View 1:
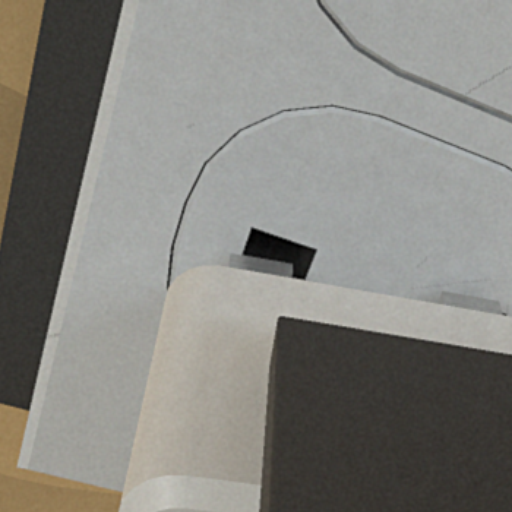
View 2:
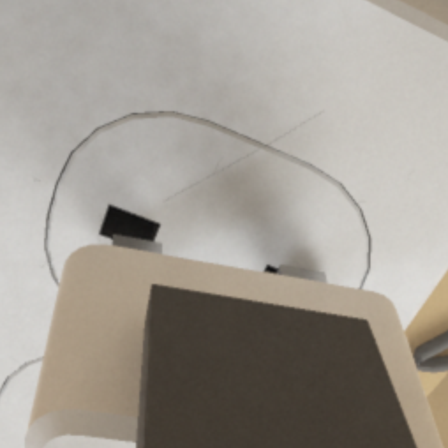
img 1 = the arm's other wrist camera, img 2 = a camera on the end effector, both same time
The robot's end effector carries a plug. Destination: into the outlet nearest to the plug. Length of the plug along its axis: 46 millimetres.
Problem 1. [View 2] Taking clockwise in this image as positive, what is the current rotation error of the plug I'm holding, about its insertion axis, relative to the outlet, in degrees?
-10°

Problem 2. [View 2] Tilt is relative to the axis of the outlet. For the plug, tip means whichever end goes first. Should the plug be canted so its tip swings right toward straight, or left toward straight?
Right

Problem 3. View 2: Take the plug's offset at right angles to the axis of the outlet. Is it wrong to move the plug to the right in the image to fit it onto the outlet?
Yes

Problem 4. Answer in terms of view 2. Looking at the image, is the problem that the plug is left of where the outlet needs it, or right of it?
It's right of it.

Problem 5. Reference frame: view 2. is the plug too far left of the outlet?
no
